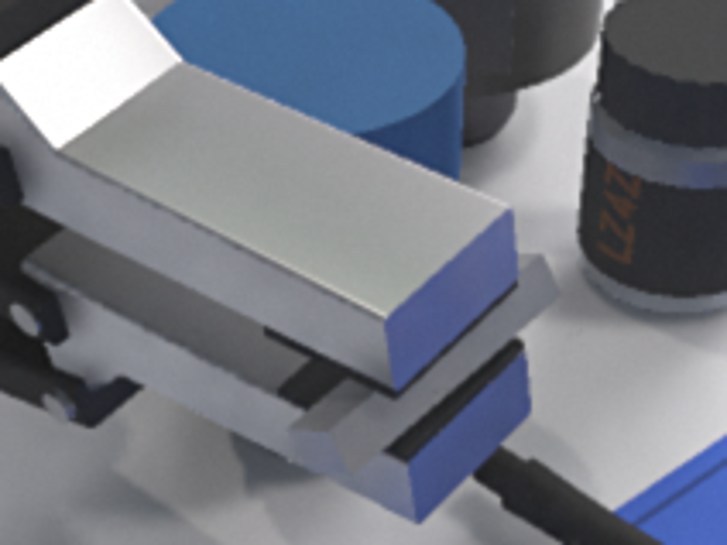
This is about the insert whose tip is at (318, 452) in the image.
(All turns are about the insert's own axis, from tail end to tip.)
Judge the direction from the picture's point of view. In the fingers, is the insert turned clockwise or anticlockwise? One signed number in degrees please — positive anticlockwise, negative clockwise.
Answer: 28
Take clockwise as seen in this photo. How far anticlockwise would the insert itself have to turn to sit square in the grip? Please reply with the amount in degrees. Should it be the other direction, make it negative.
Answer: -28
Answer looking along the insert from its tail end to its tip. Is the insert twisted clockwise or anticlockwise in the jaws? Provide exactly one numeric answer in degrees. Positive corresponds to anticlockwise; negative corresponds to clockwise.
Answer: -28
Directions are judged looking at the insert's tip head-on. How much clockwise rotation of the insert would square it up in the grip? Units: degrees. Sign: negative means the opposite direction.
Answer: 28
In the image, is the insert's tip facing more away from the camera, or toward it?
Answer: Toward
